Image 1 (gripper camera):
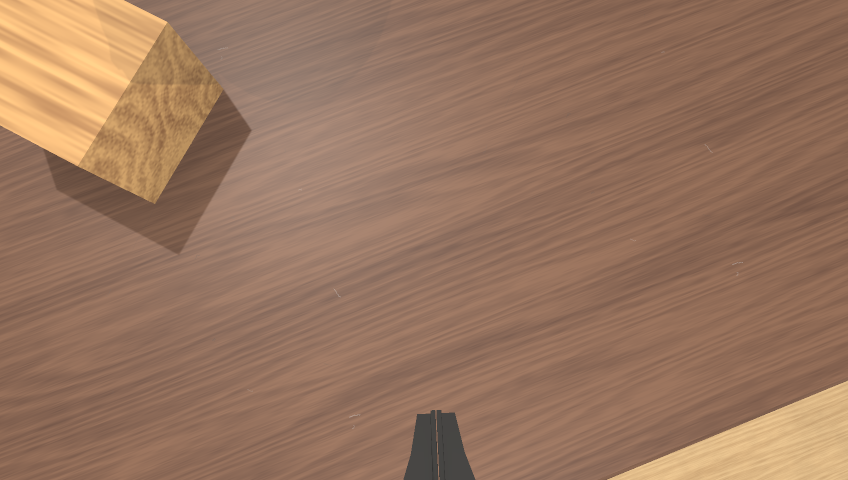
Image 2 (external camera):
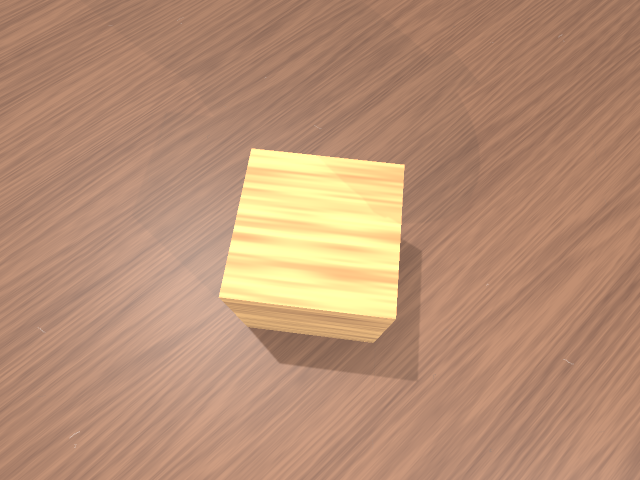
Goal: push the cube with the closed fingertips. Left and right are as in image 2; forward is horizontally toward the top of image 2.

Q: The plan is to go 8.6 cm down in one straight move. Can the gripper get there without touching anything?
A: Yes
